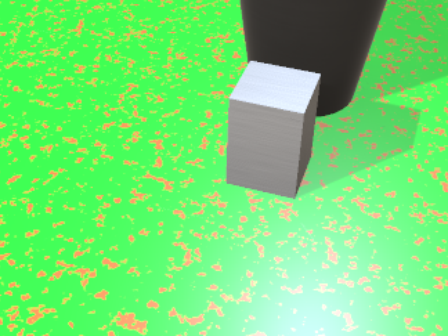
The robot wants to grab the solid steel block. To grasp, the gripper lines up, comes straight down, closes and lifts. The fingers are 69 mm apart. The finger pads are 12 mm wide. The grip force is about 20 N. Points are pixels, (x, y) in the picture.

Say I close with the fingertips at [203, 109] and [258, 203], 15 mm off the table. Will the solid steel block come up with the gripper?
No
